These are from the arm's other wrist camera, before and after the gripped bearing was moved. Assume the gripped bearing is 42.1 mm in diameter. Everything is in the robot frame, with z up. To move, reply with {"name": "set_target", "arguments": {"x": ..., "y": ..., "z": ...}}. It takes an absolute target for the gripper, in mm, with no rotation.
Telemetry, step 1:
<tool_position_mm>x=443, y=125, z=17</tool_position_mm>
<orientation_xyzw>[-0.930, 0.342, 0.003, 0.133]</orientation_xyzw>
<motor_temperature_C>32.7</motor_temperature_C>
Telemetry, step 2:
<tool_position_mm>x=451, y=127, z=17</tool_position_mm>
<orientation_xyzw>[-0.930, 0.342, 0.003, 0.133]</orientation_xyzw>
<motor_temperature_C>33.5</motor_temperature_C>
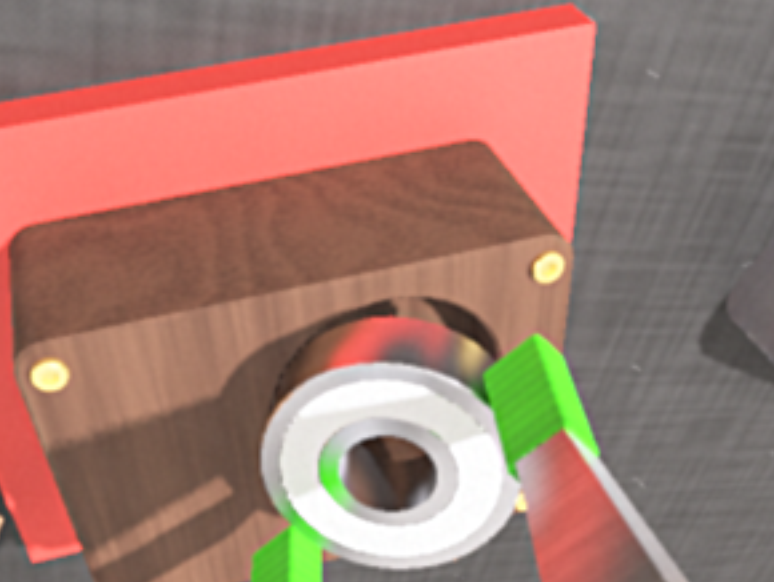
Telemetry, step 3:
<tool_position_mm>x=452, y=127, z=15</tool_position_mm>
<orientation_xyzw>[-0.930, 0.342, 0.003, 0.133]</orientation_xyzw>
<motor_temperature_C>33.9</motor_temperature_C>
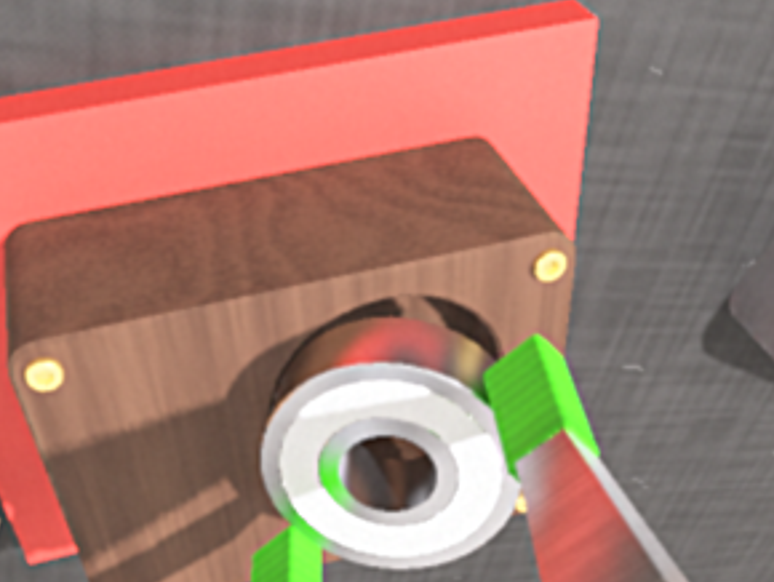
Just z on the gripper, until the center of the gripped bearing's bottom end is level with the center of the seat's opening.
{"name": "set_target", "arguments": {"x": 452, "y": 127, "z": 6}}
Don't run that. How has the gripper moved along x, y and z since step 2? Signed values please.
x=1, y=0, z=-2
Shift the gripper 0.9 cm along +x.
{"name": "set_target", "arguments": {"x": 461, "y": 127, "z": 15}}
